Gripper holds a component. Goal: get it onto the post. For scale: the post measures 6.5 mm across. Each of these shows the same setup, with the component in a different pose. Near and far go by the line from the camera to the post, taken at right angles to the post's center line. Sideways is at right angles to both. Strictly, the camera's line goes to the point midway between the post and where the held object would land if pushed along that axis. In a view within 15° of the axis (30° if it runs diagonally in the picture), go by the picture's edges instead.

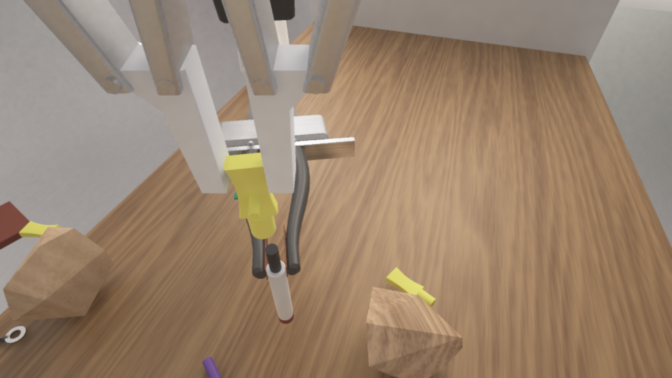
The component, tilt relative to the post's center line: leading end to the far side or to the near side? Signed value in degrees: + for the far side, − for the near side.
-2.8
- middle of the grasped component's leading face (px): (263, 229)
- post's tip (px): (271, 249)
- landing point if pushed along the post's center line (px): (268, 250)
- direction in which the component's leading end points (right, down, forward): [0.00, 0.65, 0.76]

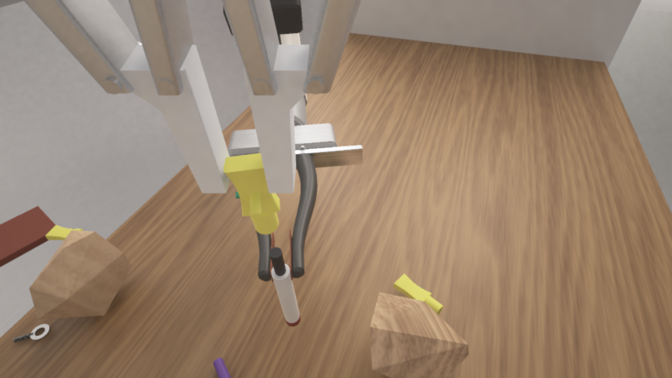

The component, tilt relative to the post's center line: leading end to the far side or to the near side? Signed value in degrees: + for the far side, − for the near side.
2.7
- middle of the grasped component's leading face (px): (266, 224)
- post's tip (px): (275, 252)
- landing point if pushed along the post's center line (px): (275, 254)
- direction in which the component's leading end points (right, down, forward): [0.03, 0.59, 0.81]

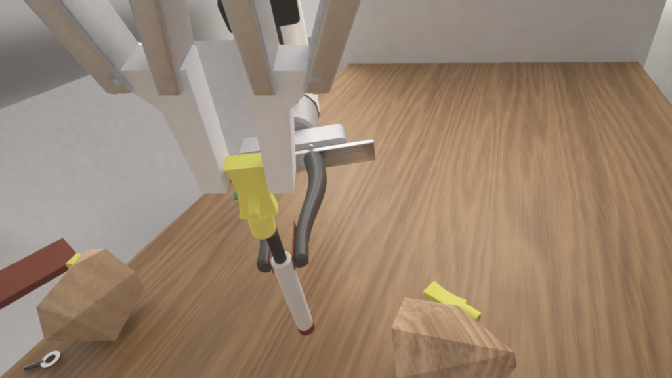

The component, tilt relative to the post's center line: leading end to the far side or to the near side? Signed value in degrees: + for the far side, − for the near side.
8.0
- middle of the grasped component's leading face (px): (263, 229)
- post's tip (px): (270, 232)
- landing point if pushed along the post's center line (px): (265, 234)
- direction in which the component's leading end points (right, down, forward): [0.00, 0.65, 0.76]

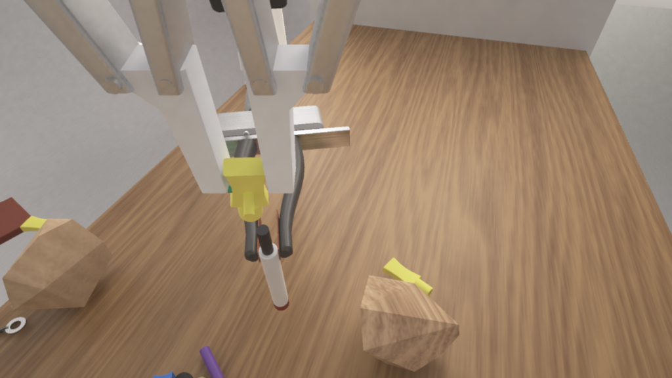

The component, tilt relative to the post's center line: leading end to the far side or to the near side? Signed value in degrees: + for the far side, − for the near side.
15.7
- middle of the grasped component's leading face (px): (250, 210)
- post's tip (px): (262, 229)
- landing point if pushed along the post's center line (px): (256, 229)
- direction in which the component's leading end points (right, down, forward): [-0.16, 0.42, 0.89]

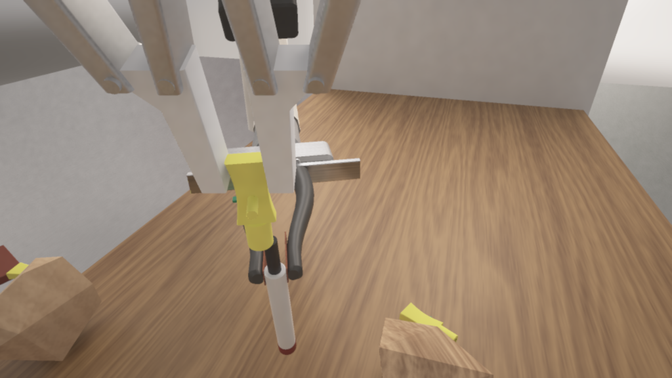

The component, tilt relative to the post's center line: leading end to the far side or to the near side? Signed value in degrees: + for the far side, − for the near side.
-3.0
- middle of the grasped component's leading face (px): (260, 242)
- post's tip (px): (269, 240)
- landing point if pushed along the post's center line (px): (260, 243)
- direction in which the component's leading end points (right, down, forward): [0.00, 0.80, 0.60]

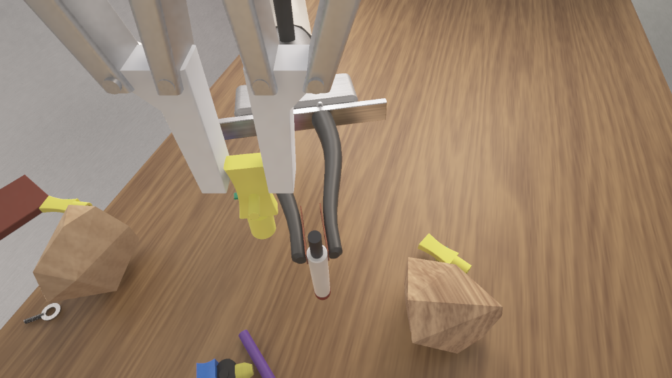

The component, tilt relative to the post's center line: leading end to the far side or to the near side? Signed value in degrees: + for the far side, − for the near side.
-9.6
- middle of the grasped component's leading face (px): (263, 229)
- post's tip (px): (314, 236)
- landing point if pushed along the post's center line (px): (264, 231)
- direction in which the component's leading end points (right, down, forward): [0.00, 0.65, 0.76]

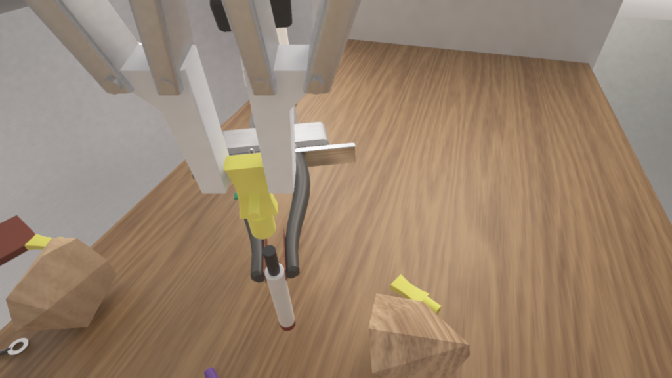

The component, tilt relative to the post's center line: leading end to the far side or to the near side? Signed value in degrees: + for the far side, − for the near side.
0.0
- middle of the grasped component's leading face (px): (263, 229)
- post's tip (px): (269, 250)
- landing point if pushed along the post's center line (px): (269, 250)
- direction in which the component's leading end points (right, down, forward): [0.00, 0.65, 0.76]
